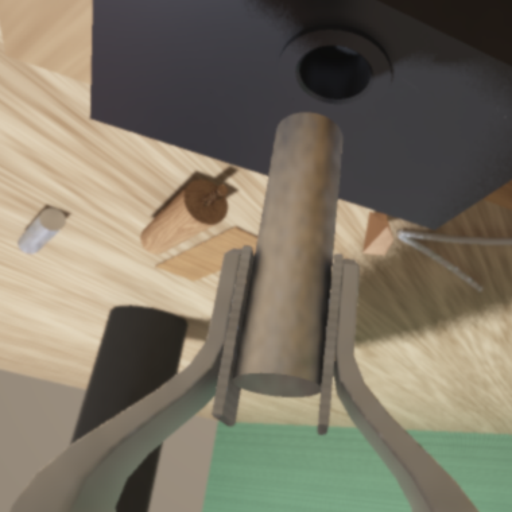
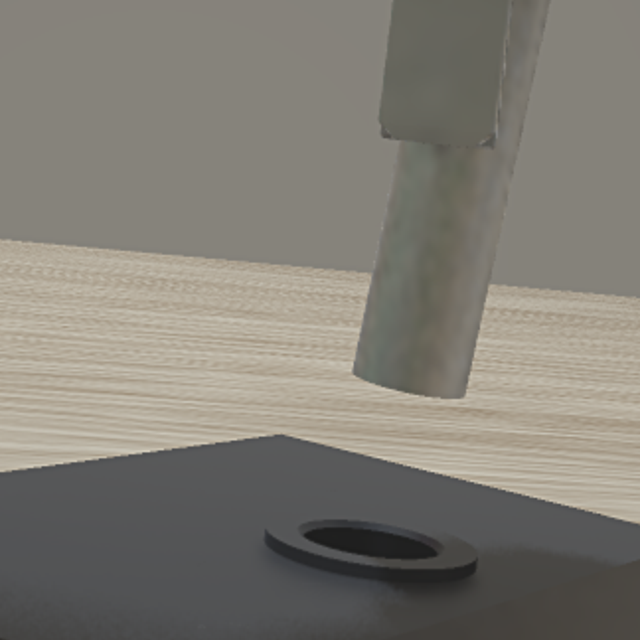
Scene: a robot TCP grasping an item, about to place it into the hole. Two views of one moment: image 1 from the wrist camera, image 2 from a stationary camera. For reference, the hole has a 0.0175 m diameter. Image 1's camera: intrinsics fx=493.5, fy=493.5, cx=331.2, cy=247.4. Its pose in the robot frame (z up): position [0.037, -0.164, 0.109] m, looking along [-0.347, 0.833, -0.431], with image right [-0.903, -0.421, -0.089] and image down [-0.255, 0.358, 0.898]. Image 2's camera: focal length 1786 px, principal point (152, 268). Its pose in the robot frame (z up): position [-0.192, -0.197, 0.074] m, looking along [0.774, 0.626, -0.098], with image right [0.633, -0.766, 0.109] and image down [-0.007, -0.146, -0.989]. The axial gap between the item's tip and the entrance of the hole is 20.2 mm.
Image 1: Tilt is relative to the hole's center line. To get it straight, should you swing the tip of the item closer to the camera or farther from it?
closer
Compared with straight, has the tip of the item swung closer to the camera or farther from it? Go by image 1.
farther
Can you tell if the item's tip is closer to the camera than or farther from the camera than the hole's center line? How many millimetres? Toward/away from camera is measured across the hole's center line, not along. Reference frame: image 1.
Closer, 1.5 mm
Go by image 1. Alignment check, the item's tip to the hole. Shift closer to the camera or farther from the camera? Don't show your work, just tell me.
Farther
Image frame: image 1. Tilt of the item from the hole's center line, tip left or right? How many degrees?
0°
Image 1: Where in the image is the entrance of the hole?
(334, 76)
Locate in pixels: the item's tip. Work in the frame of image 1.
(309, 137)
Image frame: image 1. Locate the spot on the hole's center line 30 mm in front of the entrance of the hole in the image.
(322, 180)
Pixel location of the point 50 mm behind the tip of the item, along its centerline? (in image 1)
(281, 355)
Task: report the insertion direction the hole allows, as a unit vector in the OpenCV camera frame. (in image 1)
[0.09, -0.90, 0.43]
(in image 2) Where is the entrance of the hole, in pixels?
(371, 538)
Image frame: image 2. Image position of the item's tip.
(408, 383)
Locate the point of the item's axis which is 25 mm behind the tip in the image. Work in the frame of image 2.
(448, 195)
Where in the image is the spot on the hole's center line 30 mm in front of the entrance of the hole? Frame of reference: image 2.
(399, 309)
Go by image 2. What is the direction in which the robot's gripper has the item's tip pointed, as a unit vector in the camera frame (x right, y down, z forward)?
[-0.18, 0.97, 0.13]
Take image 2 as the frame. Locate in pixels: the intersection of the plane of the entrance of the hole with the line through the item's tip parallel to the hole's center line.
(389, 535)
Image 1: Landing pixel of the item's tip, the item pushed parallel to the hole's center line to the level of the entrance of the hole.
(318, 69)
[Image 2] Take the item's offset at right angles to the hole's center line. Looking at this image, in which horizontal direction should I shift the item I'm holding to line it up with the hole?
To the left.
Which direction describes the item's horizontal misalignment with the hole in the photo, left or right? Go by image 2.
Right
